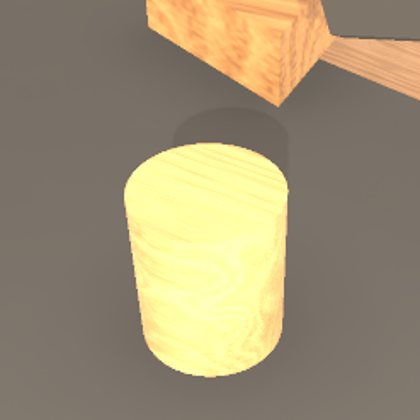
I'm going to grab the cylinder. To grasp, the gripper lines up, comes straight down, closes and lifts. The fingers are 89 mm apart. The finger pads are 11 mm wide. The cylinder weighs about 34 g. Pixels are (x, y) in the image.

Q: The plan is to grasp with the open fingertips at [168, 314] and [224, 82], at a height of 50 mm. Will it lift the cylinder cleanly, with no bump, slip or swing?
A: No.
